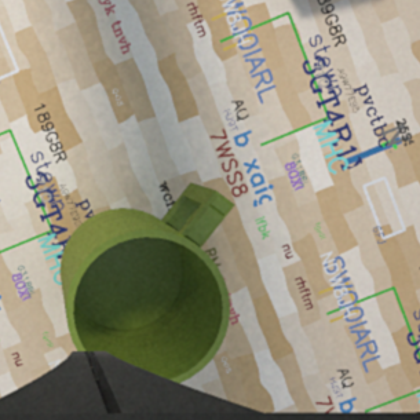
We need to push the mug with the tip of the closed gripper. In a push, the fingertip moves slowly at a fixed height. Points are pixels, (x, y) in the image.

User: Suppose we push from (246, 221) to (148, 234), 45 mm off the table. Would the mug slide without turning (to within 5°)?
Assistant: No.

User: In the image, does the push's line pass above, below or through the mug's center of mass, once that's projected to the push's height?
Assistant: Above it

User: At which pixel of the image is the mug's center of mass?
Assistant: (138, 276)

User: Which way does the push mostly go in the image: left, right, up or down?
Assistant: left
